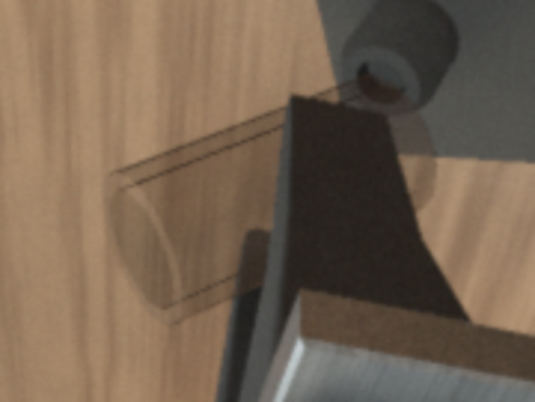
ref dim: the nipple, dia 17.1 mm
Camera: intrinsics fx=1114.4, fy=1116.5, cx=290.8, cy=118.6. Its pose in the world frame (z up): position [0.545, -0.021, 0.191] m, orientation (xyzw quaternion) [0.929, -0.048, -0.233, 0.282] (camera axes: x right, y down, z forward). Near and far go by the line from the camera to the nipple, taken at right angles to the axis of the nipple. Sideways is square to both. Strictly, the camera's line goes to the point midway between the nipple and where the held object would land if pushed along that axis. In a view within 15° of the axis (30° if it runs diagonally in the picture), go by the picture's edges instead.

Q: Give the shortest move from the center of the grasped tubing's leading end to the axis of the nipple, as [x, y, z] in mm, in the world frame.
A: [-4.4, 4.7, 0.0]
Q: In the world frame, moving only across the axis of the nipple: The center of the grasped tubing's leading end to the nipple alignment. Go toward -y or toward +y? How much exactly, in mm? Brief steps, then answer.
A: Move to the right ≈ -6.3 mm, along [0.80, -0.60, 0.00]
Move further from the camera ≈ -1.2 mm, along [-0.60, -0.80, 0.00]
y: -6.3 × -0.6 + -1.2 × -0.8 = 4.7 mm
=> +y, 4.7 mm
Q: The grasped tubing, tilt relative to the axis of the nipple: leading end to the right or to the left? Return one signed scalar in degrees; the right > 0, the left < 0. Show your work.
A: Leading end at (389, 143)
30 mm back along its center line: (227, 212)
If it were straight, that would be at (314, 267)
The difference has a component of 104.0 px to the left
At about 7.16 px/mm, that's 104.0 / 7.16 = 14.5 mm
Its rear end leans asin(14.5 / 30) = 29° that way, so its leading end points to the right
=> 29
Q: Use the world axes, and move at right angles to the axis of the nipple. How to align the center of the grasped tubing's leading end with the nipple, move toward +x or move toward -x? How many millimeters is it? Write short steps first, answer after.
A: Move to the right ≈ -6.3 mm, along [0.80, -0.60, 0.00]
Move further from the camera ≈ -1.2 mm, along [-0.60, -0.80, 0.00]
x: -6.3 × 0.8 + -1.2 × -0.6 = -4.3 mm
=> -x, 4.3 mm
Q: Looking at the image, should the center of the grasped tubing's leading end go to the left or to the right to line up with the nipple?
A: left
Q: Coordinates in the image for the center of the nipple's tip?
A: (380, 82)
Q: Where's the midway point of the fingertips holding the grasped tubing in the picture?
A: (310, 180)
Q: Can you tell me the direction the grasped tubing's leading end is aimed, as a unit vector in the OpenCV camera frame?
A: [0.82, -0.32, 0.48]
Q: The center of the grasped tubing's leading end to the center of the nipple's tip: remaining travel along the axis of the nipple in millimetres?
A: 10.2 mm
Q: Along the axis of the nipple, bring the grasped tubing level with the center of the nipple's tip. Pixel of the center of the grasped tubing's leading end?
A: (410, 107)
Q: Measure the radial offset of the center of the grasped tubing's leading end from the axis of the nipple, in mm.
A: 6.5 mm
